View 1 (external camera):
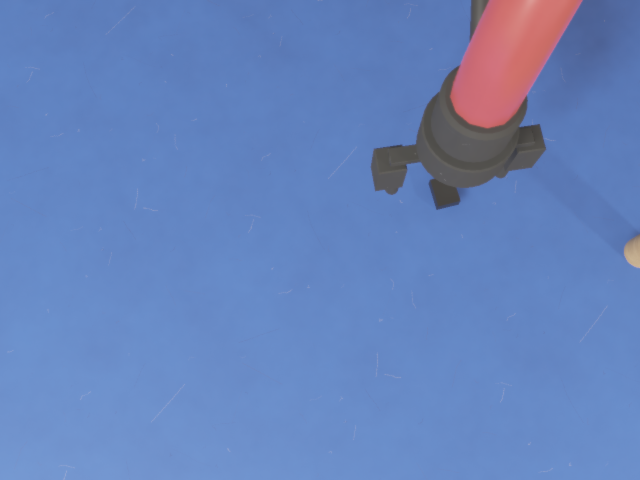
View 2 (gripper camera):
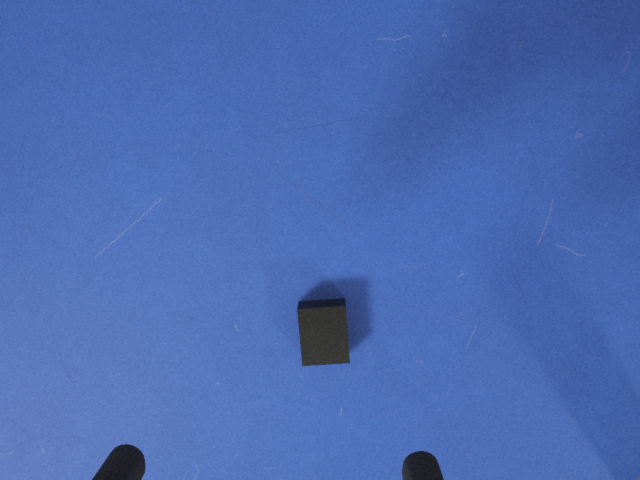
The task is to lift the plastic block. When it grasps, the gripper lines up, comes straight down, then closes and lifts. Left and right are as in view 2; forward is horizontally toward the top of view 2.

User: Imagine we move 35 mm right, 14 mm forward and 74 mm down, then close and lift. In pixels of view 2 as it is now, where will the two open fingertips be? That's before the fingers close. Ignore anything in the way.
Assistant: (283, 328) and (459, 331)

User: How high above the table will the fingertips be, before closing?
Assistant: 6 mm

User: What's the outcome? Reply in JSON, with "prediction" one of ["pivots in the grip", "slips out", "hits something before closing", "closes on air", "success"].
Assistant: {"prediction": "success"}

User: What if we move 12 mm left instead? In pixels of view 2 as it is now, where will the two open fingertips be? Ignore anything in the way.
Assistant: (107, 459) and (360, 465)
